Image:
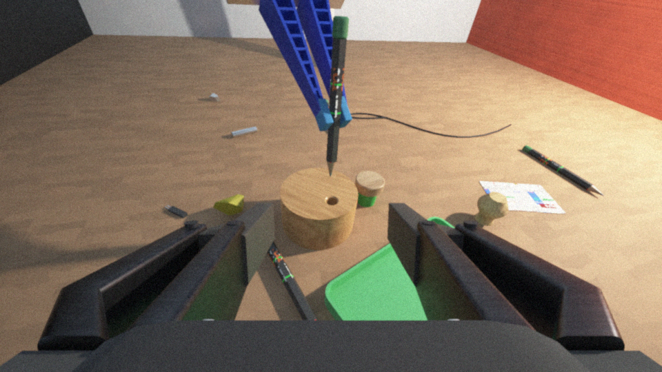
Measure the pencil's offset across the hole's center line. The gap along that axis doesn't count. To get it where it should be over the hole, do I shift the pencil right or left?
right
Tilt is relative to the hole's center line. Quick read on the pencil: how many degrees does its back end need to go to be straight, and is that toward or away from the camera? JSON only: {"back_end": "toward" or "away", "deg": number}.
{"back_end": "toward", "deg": 4}
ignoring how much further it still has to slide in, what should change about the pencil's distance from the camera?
make it closer
